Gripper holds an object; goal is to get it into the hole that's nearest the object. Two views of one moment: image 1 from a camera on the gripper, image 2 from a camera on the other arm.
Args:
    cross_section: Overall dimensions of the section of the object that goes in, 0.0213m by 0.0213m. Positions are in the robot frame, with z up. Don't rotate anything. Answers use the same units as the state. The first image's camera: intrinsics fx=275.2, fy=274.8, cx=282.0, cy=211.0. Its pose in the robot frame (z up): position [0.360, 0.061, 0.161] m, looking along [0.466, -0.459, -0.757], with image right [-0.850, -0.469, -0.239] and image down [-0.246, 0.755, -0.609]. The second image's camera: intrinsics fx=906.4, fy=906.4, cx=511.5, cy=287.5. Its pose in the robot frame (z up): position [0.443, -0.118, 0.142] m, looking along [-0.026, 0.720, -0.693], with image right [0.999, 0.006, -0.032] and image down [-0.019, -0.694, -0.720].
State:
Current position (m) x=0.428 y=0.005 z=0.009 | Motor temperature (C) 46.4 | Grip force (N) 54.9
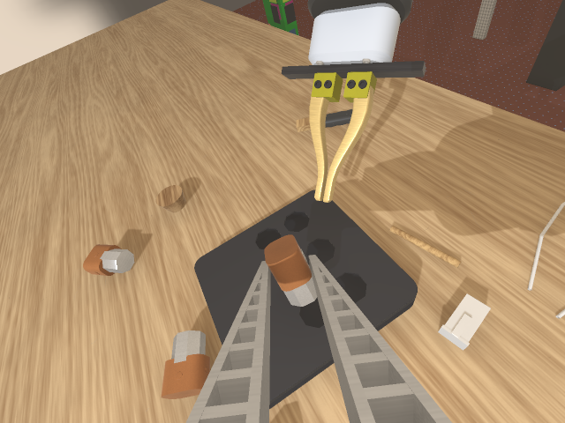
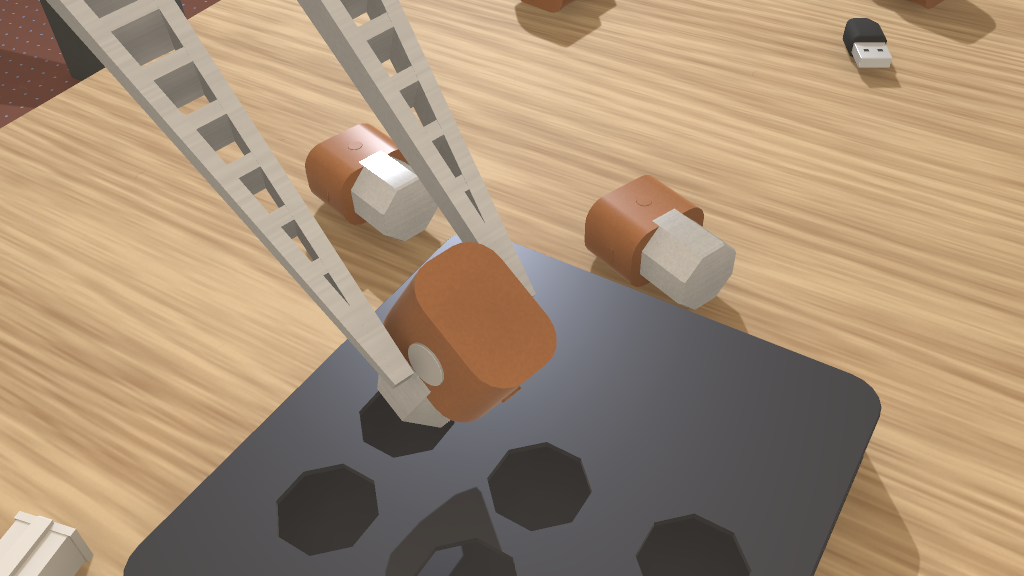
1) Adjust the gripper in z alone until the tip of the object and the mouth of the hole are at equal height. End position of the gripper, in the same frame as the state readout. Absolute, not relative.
x=0.428 y=0.005 z=-0.007
